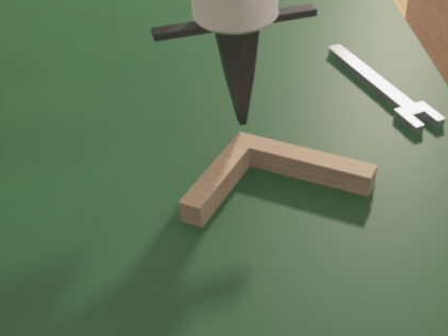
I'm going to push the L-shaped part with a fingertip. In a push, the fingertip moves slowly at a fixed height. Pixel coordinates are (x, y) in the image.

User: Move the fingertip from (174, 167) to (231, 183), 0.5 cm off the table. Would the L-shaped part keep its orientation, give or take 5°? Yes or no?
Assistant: No
